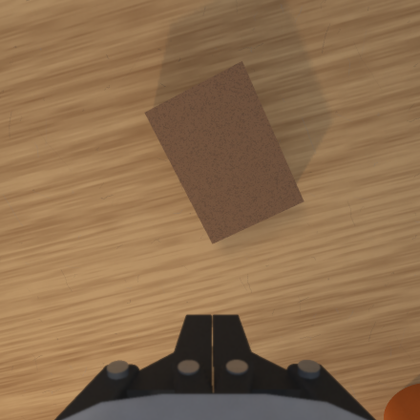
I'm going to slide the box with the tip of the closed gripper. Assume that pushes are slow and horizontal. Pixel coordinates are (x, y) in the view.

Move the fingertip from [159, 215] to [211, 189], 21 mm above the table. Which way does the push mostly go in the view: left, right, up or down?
right

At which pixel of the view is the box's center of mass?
[225, 154]

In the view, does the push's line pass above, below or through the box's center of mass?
Below it

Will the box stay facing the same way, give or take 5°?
No
